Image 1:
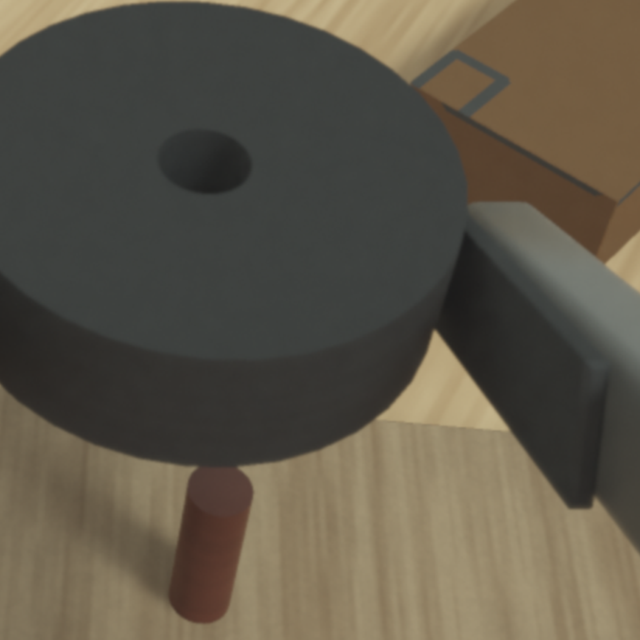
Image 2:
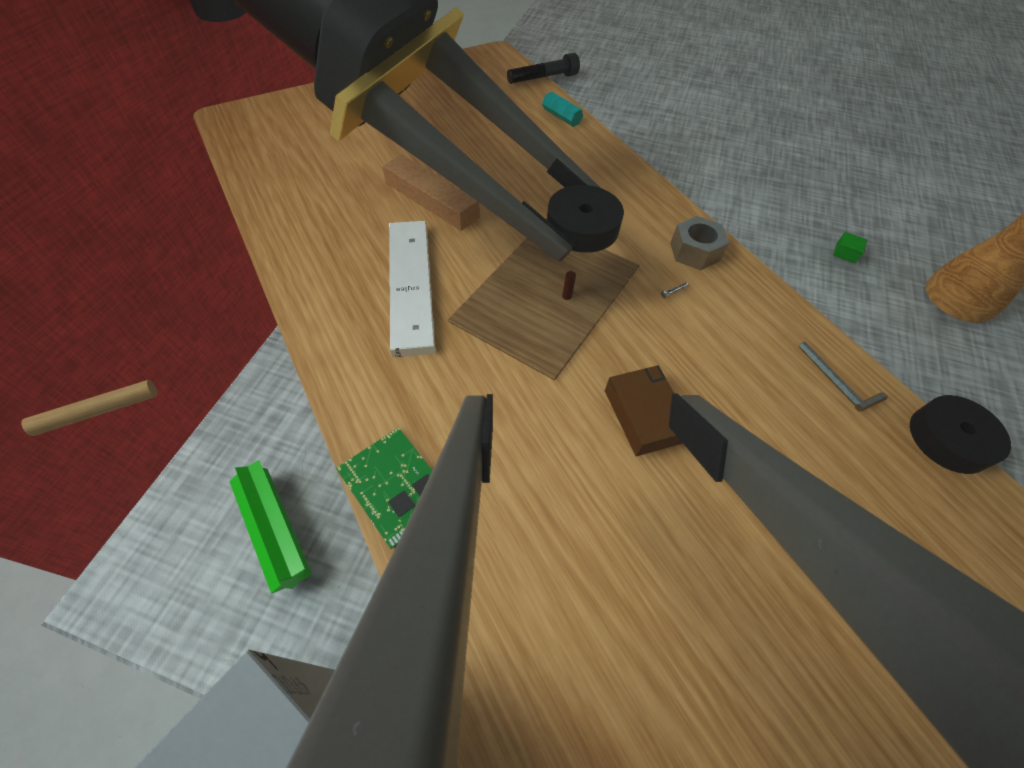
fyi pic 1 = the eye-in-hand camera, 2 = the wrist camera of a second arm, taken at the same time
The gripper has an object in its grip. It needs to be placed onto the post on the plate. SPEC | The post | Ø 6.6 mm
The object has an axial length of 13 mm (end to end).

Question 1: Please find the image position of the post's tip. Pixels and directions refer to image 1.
(220, 489)

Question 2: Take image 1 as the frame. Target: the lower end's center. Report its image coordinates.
(187, 272)

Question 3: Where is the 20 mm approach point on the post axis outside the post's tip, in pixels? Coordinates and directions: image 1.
(246, 358)

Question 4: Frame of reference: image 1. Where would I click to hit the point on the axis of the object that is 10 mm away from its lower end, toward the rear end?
(200, 189)

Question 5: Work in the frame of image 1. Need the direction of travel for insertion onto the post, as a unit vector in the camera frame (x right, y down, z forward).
[-0.01, 0.72, 0.69]

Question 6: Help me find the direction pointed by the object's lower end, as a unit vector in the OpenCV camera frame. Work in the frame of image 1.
[-0.01, 0.72, 0.69]

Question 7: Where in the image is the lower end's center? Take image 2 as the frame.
(582, 227)

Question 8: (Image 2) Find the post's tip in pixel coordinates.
(570, 274)

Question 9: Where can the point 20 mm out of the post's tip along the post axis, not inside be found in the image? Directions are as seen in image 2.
(575, 250)

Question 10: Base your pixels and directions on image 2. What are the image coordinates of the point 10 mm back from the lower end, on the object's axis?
(585, 213)

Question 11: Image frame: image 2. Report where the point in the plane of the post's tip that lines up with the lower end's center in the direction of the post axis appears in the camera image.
(574, 268)

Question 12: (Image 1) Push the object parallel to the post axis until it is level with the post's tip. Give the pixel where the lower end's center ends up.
(154, 489)

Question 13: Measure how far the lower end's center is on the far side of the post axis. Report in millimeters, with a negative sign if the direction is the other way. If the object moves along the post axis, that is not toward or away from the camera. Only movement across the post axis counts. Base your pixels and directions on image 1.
-1.7

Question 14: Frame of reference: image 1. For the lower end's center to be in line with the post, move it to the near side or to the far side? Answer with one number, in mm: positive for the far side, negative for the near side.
1.7

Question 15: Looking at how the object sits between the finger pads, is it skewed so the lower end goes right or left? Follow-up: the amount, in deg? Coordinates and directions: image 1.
0.0°

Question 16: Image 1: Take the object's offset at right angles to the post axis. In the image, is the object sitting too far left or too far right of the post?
Left

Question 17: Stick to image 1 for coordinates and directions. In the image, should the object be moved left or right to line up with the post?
Right
